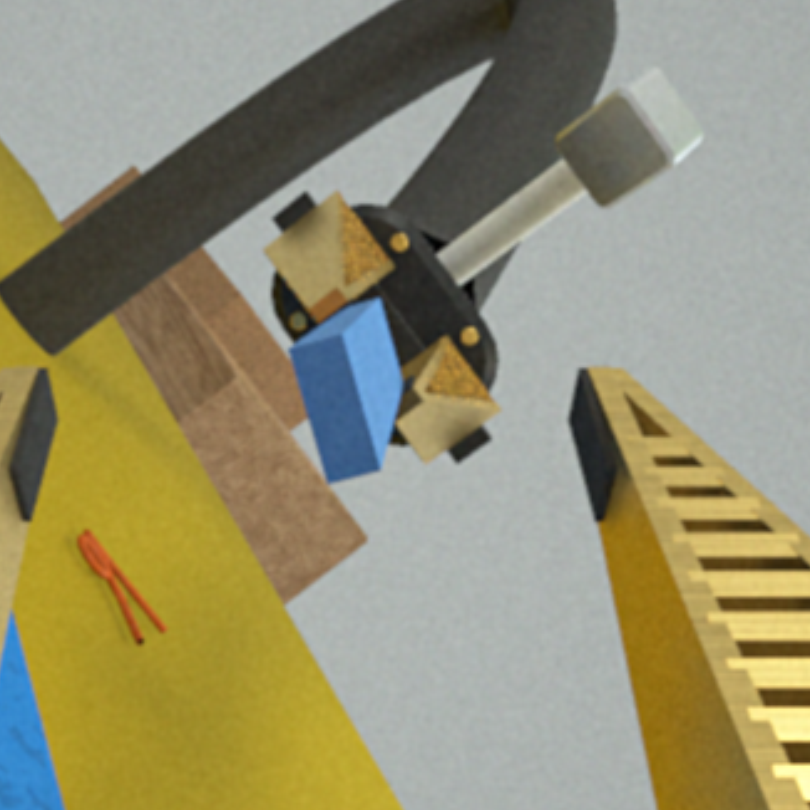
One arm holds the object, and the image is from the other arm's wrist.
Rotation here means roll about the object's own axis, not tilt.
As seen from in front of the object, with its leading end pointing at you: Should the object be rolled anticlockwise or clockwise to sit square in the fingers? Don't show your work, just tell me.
anticlockwise

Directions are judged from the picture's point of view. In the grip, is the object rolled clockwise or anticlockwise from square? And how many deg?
21° clockwise

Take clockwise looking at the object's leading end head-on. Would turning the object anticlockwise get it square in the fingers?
yes
